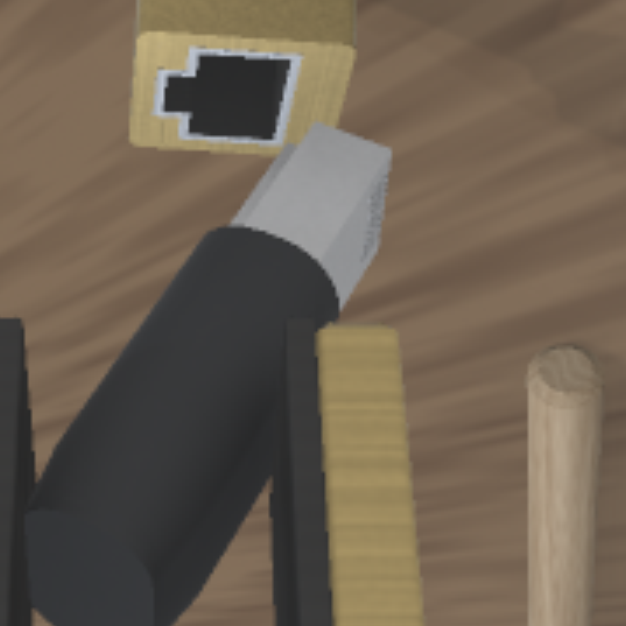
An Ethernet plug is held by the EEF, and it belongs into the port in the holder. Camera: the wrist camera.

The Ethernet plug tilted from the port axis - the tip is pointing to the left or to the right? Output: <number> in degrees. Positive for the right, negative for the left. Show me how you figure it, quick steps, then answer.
Tip at (348, 185)
30 mm back along its center line: (177, 446)
If it were straight, that would be at (347, 538)
The difference has a component of 170.2 px to the left
At about 13.72 px/mm, that's 170.2 / 13.72 = 12.4 mm
Its tail end leans asin(12.4 / 30) = 24° that way, so its tip points to the right
=> 24

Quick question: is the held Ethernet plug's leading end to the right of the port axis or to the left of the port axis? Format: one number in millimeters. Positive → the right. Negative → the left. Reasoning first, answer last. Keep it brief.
Tip at (348, 185), port at (237, 98)
Gap along the axis ≈ 2.9 mm
Pushed straight in, it lands at (348, 153)
Its miss has a component of 111.9 px to the right
Scale that way ≈ 12.6 px/mm
Offset = 111.9 / 12.6 = 8.9 mm
=> 8.9

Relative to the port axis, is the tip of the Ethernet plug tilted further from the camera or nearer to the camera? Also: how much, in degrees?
Further, 17 degrees

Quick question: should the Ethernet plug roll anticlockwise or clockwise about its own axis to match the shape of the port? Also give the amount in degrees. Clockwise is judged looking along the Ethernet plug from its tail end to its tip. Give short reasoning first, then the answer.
Across its tip, its midline runs from (299, 166) to (398, 203)
Matched to the port, that would run from (299, 162) to (397, 208)
So it's rolled about 7° anticlockwise
=> Clockwise, 7 degrees

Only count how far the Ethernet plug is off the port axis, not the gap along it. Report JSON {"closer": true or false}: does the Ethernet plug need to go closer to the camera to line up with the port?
{"closer": true}

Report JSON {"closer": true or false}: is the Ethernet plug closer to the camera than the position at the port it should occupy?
{"closer": false}
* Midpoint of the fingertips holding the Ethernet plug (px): (153, 411)
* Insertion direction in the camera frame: [0.05, -0.90, 0.44]
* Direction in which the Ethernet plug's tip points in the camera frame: [0.47, -0.66, 0.59]
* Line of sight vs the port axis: 58 degrees
